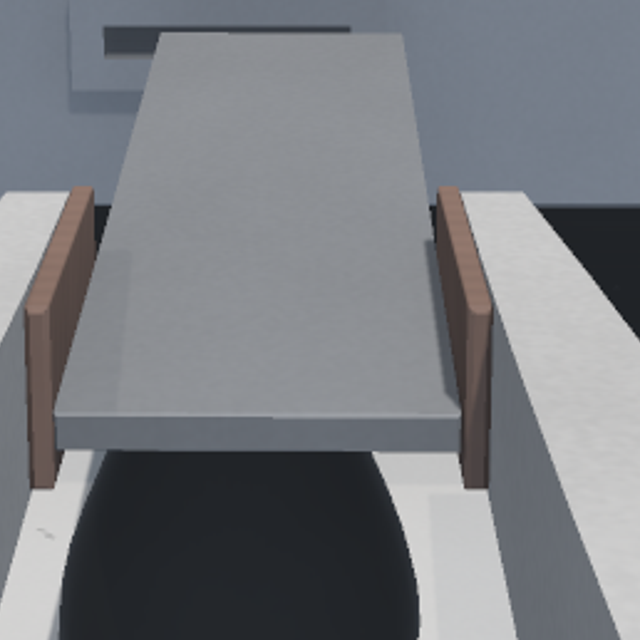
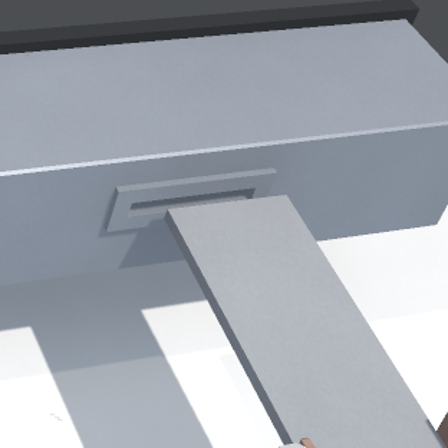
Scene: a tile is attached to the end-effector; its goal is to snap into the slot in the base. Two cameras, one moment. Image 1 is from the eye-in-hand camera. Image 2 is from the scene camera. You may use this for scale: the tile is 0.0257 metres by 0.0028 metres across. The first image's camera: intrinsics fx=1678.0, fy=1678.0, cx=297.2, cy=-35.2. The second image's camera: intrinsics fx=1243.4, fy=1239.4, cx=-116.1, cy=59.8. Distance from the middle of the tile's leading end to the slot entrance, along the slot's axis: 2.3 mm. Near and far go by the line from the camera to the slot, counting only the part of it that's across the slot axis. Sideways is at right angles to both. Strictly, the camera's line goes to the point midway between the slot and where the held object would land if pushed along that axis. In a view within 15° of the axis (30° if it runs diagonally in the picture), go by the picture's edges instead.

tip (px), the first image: (281, 44)
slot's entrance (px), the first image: (227, 42)
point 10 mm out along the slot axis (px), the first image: (222, 68)
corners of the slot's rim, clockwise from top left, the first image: (103, 25), (350, 25), (350, 59), (104, 59)
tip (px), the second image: (225, 205)
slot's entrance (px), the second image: (192, 202)
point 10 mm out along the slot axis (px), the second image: (215, 239)
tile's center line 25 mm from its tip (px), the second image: (285, 309)
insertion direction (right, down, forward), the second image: [-0.25, -0.63, 0.74]
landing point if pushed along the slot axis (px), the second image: (220, 197)
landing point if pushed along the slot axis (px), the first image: (281, 38)
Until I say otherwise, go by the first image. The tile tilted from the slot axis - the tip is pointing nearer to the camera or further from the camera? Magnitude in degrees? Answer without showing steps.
3 deg nearer
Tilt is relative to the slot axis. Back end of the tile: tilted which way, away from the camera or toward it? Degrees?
Away from the camera, 3°
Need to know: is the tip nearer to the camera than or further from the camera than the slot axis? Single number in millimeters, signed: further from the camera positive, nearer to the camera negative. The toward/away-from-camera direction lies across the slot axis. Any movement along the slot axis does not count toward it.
-1.1
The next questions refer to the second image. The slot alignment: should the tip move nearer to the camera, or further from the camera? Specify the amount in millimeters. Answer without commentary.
3.2 mm nearer
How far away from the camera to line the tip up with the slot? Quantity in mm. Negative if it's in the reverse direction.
-3.2
